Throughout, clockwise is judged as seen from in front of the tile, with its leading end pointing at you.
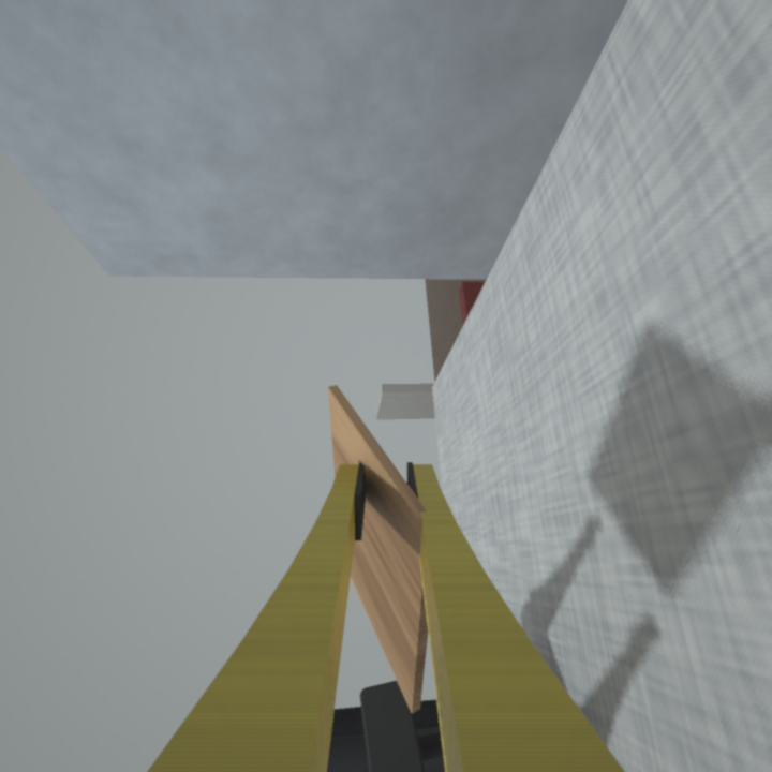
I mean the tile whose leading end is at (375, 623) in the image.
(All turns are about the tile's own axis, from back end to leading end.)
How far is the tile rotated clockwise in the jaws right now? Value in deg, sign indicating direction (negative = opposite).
25.6

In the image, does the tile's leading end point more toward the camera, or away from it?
Away
